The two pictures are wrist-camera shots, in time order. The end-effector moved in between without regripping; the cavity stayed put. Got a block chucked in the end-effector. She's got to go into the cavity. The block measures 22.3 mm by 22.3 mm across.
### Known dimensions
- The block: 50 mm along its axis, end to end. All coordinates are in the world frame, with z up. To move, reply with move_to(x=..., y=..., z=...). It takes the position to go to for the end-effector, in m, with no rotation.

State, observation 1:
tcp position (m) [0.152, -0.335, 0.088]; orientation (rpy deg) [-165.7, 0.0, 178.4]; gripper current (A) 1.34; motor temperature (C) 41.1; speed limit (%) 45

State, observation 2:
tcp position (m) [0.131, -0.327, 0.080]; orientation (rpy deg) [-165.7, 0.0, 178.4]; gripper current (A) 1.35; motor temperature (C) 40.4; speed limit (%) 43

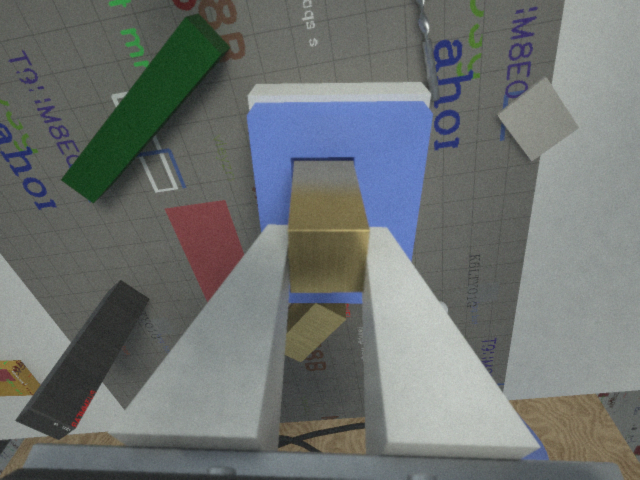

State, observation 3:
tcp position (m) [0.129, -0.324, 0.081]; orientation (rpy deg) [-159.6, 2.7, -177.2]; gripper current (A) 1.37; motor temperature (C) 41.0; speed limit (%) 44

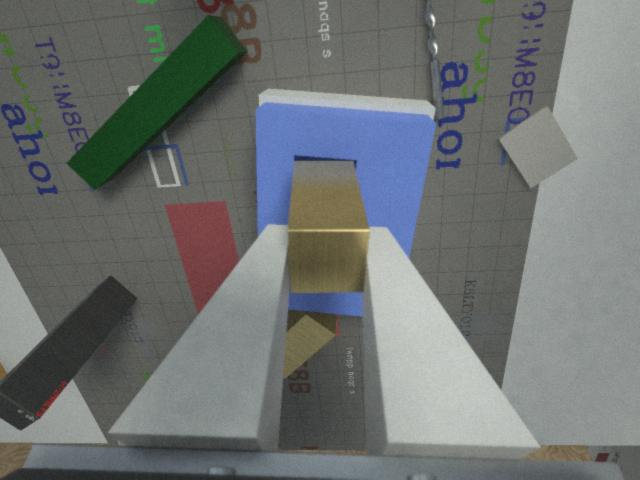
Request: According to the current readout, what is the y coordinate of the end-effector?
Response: -0.324
